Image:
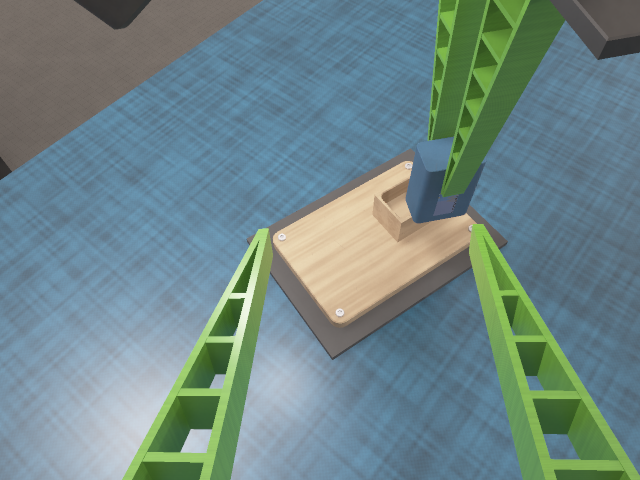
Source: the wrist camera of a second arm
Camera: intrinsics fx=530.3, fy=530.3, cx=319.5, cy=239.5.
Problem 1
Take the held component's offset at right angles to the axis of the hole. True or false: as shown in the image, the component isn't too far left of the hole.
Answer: True
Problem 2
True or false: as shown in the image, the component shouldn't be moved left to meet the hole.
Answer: False
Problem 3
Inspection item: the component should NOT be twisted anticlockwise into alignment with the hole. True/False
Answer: False
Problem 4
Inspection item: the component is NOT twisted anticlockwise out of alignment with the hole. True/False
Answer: True
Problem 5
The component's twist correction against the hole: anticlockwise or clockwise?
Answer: The twist correction is anticlockwise.
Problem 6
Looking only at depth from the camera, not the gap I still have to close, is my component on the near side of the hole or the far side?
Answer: It's on the near side.
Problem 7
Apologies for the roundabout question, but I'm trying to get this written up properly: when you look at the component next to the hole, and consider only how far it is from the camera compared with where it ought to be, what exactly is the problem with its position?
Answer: It's too close to the camera
